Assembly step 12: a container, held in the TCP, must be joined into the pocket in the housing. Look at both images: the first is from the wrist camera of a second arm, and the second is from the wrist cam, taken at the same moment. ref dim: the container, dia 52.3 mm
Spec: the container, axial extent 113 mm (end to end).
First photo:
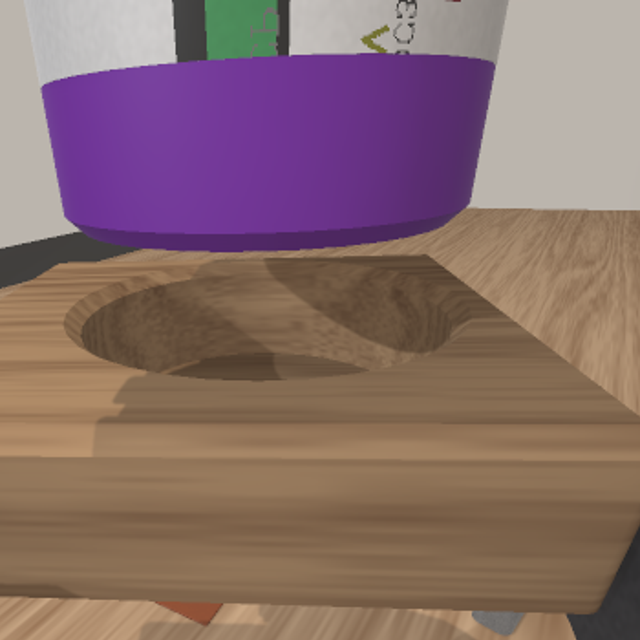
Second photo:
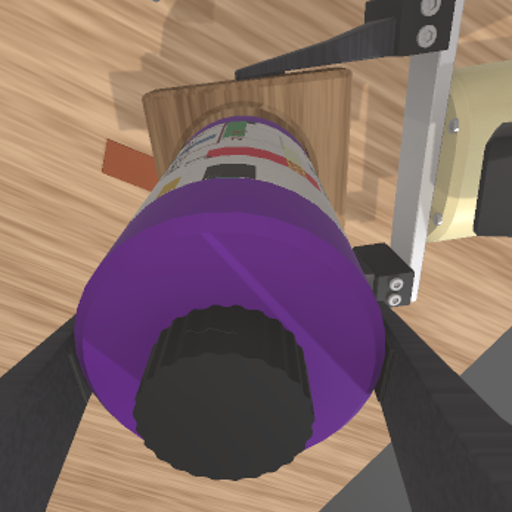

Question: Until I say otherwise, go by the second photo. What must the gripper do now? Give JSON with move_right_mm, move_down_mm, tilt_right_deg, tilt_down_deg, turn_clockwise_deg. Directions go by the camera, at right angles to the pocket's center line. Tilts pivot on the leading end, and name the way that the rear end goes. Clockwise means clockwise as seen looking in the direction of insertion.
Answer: {"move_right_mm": 0.0, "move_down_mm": 0.0, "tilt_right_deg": 0, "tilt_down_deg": 0, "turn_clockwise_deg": 0}
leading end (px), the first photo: (261, 217)
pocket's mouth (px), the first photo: (262, 301)
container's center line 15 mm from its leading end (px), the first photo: (261, 86)
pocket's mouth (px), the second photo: (243, 188)
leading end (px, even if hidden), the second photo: (242, 196)
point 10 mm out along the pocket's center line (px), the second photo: (242, 195)
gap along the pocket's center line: 12 mm
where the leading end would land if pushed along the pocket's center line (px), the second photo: (243, 188)
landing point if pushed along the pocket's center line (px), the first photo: (262, 301)
